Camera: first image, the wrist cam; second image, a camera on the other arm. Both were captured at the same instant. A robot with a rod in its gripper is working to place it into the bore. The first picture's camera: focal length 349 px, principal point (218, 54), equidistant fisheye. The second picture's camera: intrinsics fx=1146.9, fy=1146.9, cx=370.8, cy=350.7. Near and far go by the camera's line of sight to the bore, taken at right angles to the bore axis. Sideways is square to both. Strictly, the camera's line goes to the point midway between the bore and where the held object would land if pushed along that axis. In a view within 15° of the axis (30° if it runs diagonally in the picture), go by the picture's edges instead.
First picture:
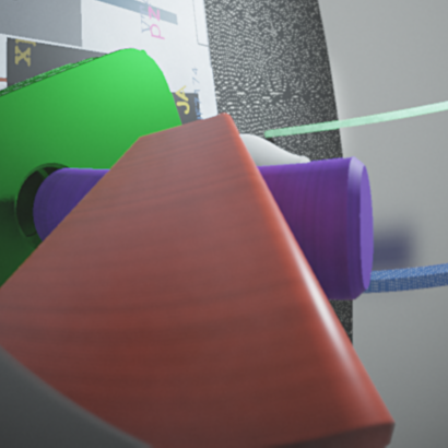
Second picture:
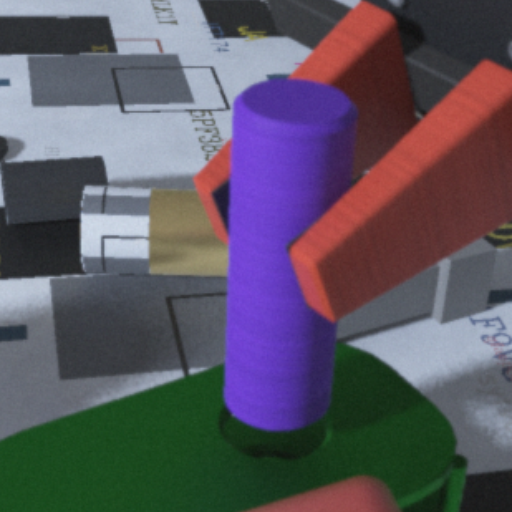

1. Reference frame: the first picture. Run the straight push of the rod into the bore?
Yes. It's lined up and straight, so slide it straight in.
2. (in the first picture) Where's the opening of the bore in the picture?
(54, 208)
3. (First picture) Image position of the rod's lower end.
(67, 211)
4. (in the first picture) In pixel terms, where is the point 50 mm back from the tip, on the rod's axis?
(252, 231)
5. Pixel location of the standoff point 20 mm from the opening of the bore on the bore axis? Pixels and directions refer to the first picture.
(104, 217)
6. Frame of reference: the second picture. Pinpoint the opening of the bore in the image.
(275, 422)
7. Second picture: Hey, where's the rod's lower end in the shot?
(277, 401)
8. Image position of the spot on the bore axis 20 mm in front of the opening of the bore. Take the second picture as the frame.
(280, 348)
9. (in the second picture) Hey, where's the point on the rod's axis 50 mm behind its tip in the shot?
(290, 194)
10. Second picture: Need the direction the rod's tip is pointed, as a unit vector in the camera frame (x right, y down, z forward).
[-0.10, 0.81, 0.58]
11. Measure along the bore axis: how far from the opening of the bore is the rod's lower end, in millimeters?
5.8 mm
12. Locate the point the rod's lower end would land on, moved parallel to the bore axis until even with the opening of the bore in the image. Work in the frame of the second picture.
(276, 422)
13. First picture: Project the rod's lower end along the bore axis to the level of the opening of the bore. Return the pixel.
(54, 208)
